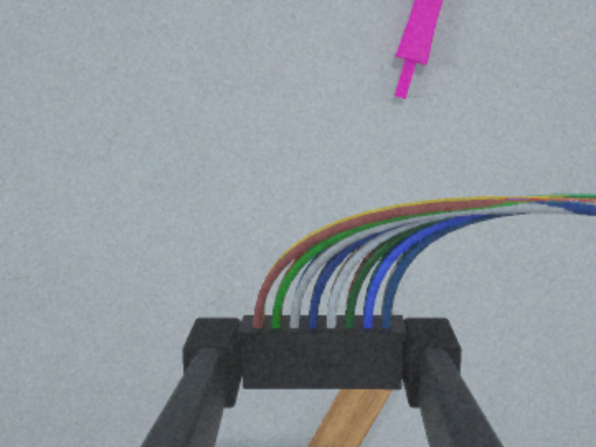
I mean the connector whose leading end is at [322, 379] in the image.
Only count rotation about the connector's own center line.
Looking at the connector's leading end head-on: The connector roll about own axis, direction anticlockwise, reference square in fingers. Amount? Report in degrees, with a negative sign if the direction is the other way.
+2
